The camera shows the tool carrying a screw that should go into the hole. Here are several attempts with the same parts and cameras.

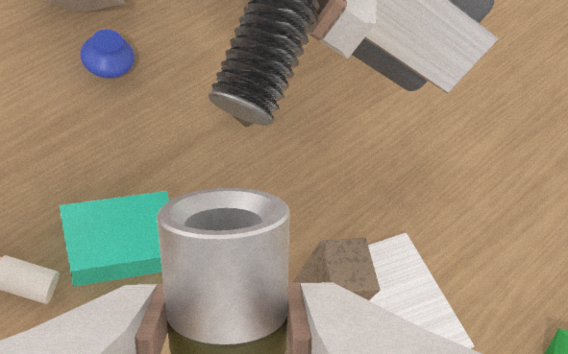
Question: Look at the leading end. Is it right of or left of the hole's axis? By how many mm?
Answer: Right, 2.7 mm
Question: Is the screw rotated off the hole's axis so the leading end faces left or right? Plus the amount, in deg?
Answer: Left, 25.2°
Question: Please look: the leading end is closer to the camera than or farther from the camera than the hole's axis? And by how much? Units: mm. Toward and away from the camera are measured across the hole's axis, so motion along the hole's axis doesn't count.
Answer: Farther, 3.6 mm
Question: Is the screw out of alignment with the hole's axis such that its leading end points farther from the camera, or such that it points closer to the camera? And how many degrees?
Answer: Closer, 24.3°

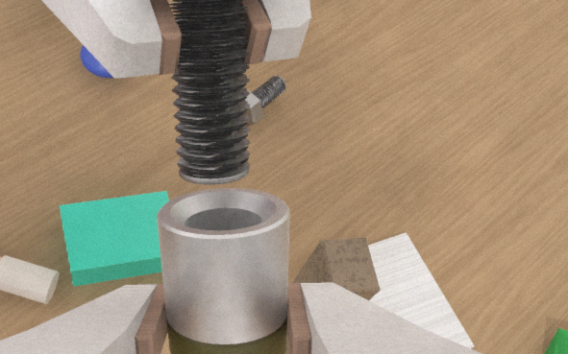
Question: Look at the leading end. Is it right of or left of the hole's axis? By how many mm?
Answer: Left, 1.0 mm
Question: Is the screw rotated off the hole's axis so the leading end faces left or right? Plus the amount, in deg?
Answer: Left, 0.4°
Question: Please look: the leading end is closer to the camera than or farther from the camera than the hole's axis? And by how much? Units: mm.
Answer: Closer, 1.7 mm
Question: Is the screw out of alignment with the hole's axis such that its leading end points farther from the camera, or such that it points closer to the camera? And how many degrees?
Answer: Farther, 0.4°

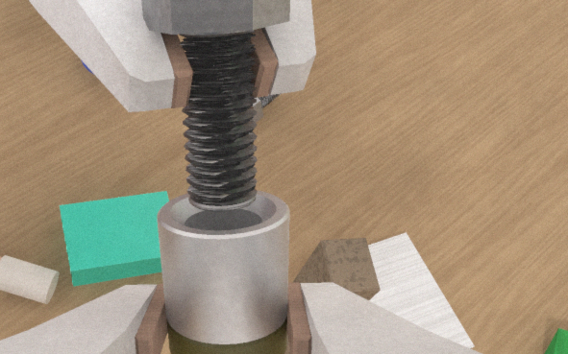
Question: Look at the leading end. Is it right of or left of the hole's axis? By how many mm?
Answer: 0.0 mm
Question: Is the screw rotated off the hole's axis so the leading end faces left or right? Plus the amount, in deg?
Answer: 0.0°
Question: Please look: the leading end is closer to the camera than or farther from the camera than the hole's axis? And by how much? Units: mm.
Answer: 0.0 mm
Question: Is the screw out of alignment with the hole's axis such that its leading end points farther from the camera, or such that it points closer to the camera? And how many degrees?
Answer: 0.0°

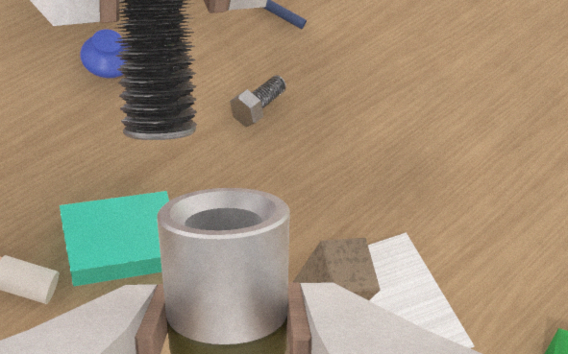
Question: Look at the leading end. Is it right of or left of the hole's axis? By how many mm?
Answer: Left, 8.0 mm
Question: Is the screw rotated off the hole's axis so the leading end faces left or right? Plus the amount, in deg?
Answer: Left, 1.8°
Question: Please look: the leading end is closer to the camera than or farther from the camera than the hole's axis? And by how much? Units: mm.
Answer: Closer, 1.8 mm
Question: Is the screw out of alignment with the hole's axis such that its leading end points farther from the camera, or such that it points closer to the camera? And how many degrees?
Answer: Closer, 2.7°

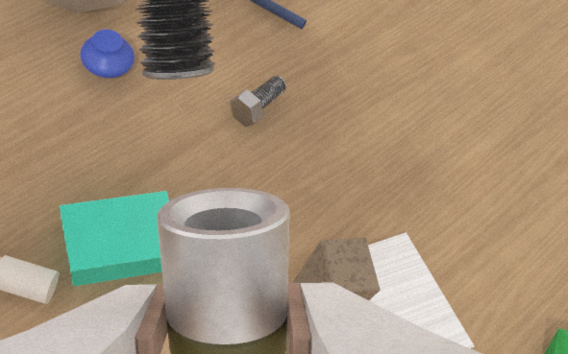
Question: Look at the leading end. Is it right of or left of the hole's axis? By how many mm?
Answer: Left, 5.1 mm
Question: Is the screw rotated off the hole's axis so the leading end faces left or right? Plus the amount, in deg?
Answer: 0.0°
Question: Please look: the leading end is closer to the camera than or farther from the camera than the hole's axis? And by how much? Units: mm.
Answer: Farther, 2.7 mm
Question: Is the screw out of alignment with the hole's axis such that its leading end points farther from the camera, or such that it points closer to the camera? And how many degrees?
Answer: 0.0°

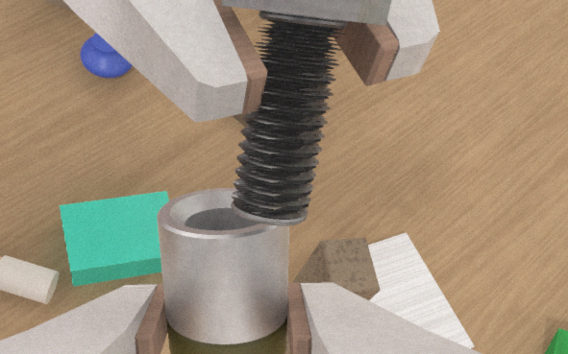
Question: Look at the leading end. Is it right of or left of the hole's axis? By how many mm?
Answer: Right, 6.1 mm
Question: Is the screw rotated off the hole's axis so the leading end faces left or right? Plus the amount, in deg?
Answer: Left, 9.6°
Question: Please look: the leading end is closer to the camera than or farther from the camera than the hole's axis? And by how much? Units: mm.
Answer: Closer, 9.4 mm
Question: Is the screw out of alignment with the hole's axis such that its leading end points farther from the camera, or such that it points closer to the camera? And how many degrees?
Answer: Closer, 3.6°

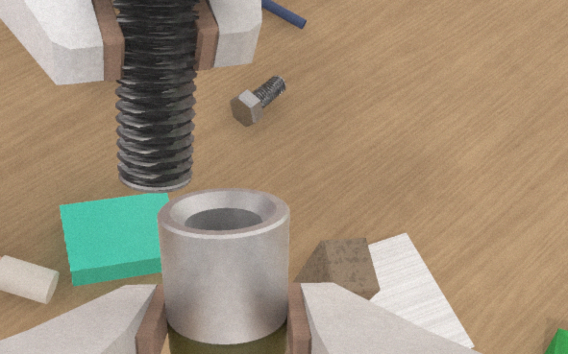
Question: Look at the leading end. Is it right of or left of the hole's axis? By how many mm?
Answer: Left, 9.0 mm
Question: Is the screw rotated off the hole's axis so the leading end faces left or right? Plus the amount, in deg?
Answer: Left, 5.7°
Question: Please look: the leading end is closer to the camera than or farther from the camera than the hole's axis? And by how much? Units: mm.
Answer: Closer, 4.3 mm
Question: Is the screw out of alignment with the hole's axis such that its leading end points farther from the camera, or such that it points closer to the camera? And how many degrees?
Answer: Farther, 5.6°

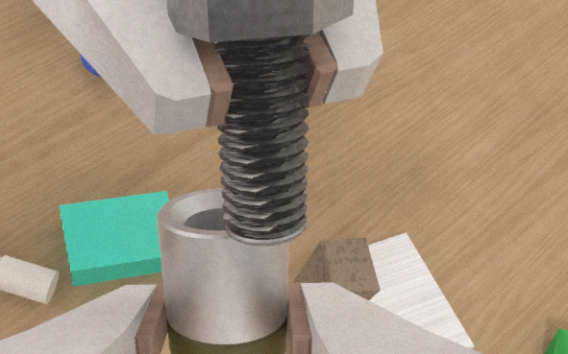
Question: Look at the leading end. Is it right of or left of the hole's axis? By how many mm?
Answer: Right, 5.5 mm
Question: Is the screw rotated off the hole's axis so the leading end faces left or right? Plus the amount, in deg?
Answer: Right, 1.6°
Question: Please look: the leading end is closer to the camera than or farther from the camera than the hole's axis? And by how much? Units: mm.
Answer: Closer, 13.6 mm
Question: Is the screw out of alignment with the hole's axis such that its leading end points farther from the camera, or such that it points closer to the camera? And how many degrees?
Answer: Farther, 4.3°
